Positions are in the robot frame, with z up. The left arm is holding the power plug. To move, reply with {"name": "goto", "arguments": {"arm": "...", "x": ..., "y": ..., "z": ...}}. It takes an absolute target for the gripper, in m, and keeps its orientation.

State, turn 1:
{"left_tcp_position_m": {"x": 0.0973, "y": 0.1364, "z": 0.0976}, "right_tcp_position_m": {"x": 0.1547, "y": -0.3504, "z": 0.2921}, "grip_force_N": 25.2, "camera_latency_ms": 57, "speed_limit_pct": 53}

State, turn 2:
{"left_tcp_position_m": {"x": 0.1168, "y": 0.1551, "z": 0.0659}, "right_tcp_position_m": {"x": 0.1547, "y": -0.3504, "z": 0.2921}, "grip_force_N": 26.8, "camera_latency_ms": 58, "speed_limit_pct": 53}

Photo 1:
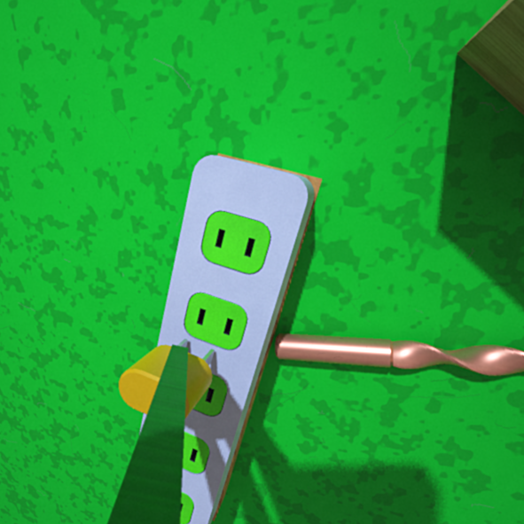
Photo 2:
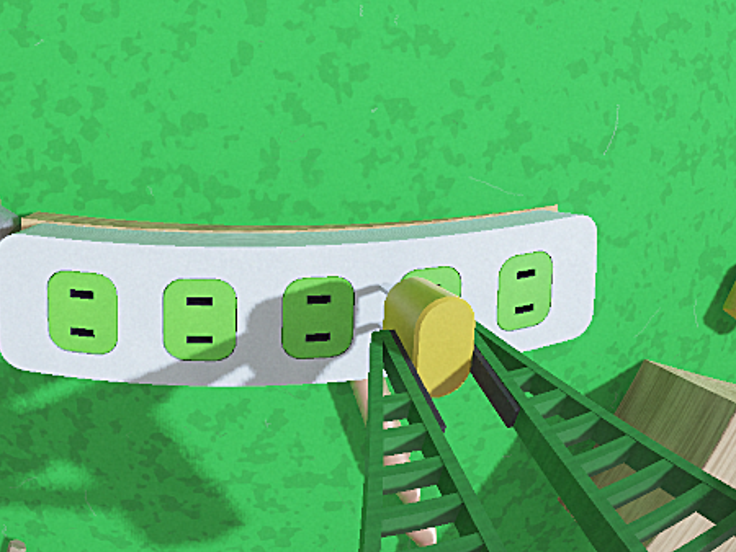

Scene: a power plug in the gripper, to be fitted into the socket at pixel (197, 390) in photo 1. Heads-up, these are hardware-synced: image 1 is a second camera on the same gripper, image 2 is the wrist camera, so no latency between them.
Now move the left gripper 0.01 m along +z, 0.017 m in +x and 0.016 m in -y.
{"name": "goto", "arguments": {"arm": "left", "x": 0.1338, "y": 0.1391, "z": 0.0759}}
